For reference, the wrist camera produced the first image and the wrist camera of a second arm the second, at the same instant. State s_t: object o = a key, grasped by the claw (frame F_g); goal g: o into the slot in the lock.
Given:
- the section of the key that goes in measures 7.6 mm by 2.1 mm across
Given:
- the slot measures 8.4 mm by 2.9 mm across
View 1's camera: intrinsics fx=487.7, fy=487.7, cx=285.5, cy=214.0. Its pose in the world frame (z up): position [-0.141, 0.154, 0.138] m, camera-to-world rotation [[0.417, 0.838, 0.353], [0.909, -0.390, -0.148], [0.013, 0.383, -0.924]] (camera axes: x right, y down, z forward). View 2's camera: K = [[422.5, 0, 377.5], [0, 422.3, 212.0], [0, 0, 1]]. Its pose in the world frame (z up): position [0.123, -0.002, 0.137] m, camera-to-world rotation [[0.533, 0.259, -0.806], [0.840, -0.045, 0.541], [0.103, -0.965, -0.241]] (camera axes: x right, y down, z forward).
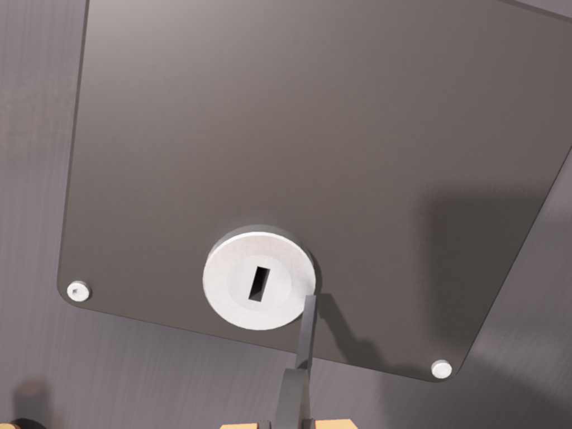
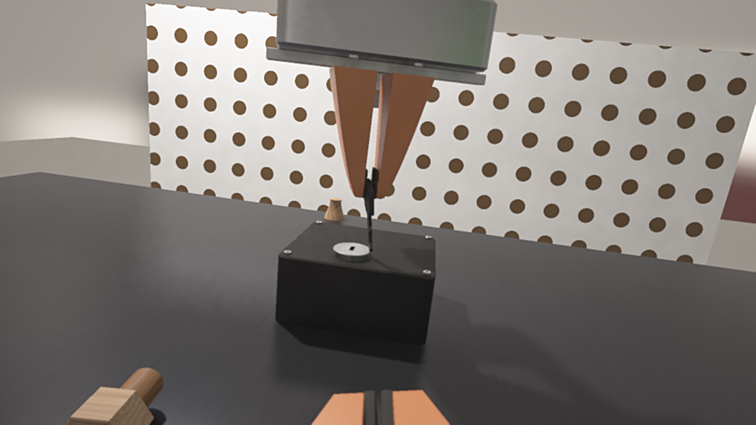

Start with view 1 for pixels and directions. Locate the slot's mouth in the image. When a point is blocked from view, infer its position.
[259, 284]
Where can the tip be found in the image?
[312, 300]
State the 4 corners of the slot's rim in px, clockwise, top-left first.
[257, 265], [270, 268], [261, 302], [247, 299]
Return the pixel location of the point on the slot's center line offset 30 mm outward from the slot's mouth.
[251, 384]
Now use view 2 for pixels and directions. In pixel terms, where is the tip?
[370, 250]
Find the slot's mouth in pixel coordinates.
[352, 248]
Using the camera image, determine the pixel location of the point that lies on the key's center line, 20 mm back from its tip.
[369, 221]
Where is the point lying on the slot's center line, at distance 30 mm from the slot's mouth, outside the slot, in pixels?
[356, 202]
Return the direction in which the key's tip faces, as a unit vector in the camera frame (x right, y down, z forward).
[0.02, 0.93, 0.36]
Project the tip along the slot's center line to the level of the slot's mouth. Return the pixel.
[370, 251]
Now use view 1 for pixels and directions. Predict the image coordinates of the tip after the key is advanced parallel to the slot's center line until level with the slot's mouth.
[312, 299]
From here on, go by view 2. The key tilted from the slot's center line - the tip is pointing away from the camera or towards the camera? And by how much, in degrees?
7 deg away
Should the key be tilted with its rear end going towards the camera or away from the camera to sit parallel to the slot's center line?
away
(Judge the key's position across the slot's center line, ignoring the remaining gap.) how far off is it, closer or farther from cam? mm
closer, 2.4 mm
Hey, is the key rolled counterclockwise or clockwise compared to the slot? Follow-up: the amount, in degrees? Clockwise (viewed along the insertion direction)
18 deg counterclockwise
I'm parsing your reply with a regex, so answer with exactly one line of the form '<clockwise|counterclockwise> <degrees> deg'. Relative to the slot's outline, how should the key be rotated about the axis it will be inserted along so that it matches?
clockwise 18 deg
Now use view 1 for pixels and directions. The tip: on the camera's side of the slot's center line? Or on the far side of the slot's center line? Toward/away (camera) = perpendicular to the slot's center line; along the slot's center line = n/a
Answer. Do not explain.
far side
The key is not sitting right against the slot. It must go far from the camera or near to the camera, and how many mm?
Near to the camera, by 4.2 mm.
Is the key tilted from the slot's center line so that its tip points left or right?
right
